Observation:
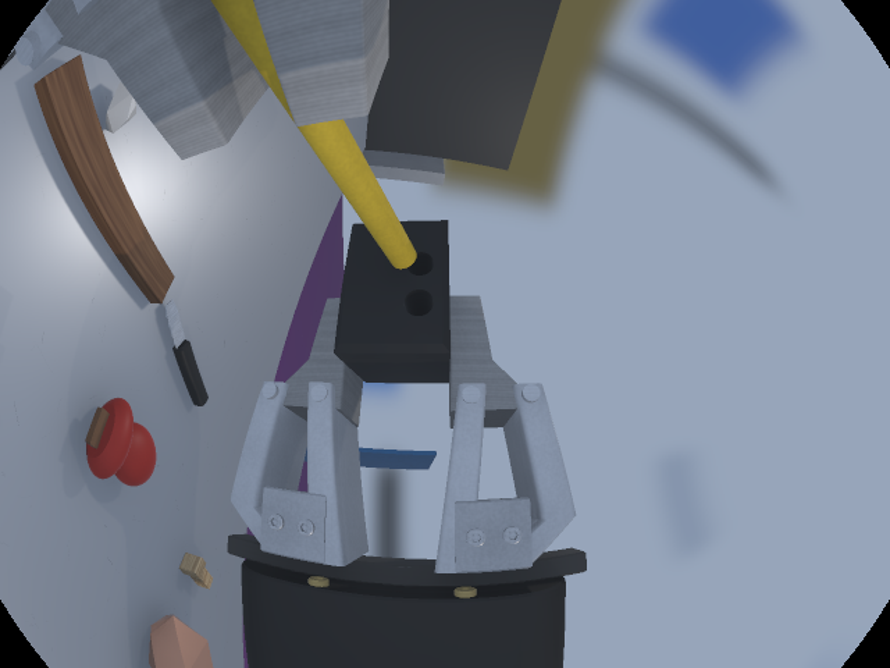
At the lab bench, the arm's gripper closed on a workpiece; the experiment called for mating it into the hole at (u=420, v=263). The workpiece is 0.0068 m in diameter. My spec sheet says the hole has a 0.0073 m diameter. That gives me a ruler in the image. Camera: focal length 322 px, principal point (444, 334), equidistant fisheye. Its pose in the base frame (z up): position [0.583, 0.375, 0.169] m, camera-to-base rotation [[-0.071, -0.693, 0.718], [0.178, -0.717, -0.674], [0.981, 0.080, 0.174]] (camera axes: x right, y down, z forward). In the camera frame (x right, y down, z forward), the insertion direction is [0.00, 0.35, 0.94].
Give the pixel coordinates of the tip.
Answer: (403, 257)

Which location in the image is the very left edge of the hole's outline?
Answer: (406, 265)

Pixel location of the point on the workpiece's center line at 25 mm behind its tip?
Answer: (362, 190)

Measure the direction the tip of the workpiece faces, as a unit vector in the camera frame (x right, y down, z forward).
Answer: [0.22, 0.33, 0.92]

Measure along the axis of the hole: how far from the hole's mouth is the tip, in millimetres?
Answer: 2.7 mm

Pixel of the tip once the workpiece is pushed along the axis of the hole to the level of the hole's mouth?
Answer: (404, 263)

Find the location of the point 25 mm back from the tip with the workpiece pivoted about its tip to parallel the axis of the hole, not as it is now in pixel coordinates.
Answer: (389, 185)

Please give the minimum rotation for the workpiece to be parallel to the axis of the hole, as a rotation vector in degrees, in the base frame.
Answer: [11, 5, -1]

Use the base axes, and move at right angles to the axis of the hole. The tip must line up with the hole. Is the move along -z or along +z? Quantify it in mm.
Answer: 3.9 mm +z

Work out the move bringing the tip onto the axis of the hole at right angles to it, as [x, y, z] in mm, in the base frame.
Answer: [-0.5, 0.6, 3.9]

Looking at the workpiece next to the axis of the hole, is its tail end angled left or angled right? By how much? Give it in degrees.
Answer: 12.5° left

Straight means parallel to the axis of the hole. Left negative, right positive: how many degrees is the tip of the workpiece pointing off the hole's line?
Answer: 12.5°

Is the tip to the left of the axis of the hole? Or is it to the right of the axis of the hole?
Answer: left

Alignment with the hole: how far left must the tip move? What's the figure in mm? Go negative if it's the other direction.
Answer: -3.9

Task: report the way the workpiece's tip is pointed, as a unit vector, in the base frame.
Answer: [0.41, -0.82, 0.40]

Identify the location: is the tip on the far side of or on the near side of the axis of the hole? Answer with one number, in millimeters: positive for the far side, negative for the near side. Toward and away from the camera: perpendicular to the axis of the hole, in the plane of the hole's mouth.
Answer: 0.9

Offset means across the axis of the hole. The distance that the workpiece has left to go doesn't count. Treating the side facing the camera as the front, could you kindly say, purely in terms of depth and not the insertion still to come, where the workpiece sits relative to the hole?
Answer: Behind it
